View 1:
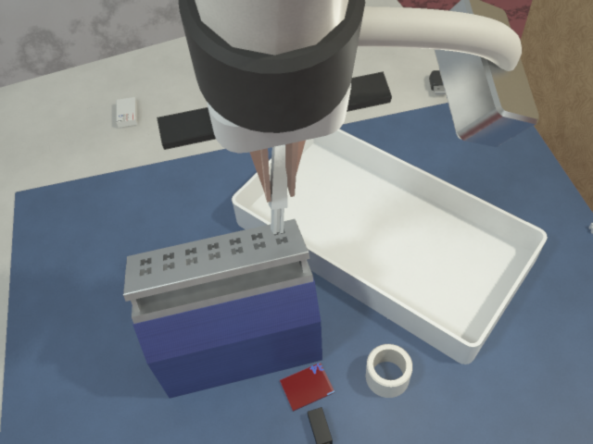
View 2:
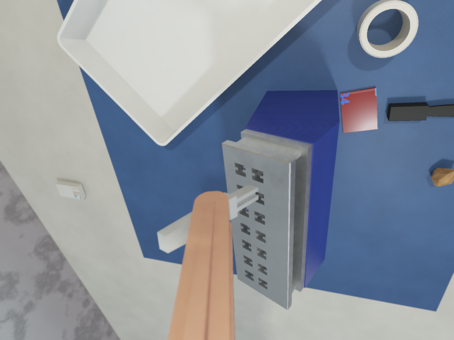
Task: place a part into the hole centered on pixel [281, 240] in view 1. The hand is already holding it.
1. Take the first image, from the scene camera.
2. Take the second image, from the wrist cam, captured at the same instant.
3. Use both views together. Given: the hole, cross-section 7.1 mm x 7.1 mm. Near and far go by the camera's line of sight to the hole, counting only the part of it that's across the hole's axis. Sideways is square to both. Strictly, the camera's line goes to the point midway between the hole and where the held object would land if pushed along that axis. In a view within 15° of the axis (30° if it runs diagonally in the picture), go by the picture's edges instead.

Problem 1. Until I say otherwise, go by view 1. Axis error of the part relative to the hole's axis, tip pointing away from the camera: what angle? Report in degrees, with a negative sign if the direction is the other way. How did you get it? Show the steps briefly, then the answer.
Tip at (277, 231)
50 mm back along its center line: (279, 154)
If it were straight, that would be at (263, 156)
The difference has a component of 0.5 px away from the camera
At about 0.72 px/mm, that's 0.5 / 0.72 = 0.7 mm
Its back end leans asin(0.7 / 50) = 1° that way, so its tip points towards the camera
Answer: -1
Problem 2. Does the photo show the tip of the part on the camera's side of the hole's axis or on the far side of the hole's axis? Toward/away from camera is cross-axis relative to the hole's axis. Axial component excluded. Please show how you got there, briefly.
View 1: tip at (277, 231), hole at (281, 240)
View 2: tip at (253, 191), hole at (257, 175)
Let g be the gap along the axis, d the offset away from view 1's camera, and s the offset to the right in view 1
s ≈ -1.9 mm
In view 1 it looks 6.1 mm out along the axis: 0.85 g + 0.53 d = 6.1
In view 2 it looks 4.9 mm across the axis (down is positive): -0.78 d - 0.63 s = 4.9
Solving: g = 10.1 mm, d = -4.7 mm
Answer: Camera's side
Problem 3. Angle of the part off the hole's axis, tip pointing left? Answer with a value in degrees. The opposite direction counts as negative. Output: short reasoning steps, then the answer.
Tip at (277, 231)
50 mm back along its center line: (279, 154)
If it were straight, that would be at (263, 156)
The difference has a component of 16.5 px right
At about 1.77 px/mm, that's 16.5 / 1.77 = 9.3 mm
Its back end leans asin(9.3 / 50) = 11° that way, so its tip points left
Answer: +11
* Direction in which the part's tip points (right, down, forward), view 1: [-0.04, 0.88, 0.48]
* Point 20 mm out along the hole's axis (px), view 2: (233, 194)
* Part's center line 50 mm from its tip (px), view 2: (174, 236)
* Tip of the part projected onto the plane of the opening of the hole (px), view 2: (265, 182)
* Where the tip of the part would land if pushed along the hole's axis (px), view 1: (279, 245)
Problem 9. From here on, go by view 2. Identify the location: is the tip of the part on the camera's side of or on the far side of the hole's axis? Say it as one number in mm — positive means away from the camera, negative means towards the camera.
-1.4
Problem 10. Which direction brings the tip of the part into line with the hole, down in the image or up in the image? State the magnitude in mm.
Up, 4.9 mm
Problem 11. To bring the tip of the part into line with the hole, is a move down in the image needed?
No
